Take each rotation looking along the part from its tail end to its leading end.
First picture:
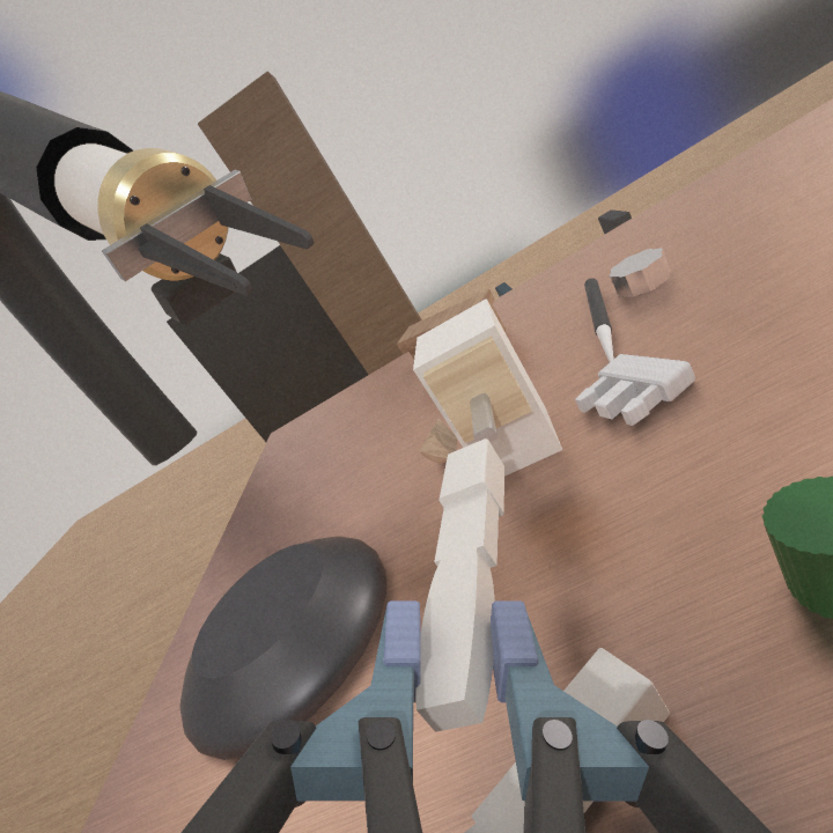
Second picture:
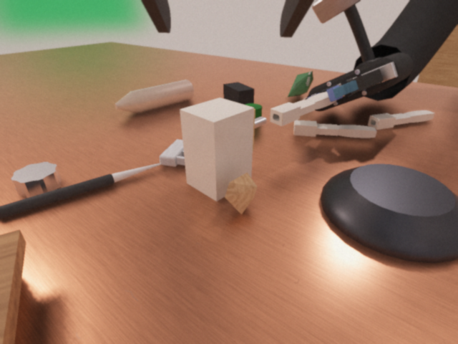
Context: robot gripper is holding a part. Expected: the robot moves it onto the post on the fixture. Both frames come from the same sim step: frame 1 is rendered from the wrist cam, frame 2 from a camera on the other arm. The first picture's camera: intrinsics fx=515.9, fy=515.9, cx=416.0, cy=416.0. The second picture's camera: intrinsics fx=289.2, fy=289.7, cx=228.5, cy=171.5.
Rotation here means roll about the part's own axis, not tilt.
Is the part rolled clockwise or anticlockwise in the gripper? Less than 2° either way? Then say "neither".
anticlockwise

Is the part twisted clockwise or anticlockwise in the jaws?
anticlockwise

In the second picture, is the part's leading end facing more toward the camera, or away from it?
toward
